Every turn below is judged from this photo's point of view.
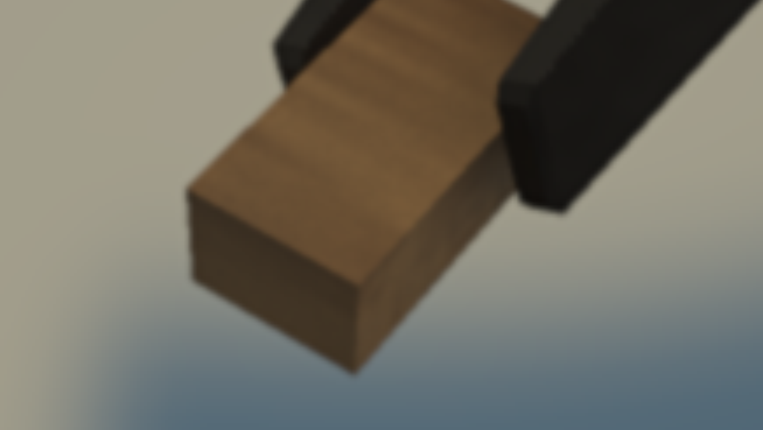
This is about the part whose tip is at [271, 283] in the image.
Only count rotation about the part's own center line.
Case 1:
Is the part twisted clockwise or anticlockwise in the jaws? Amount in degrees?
clockwise, 18.1°
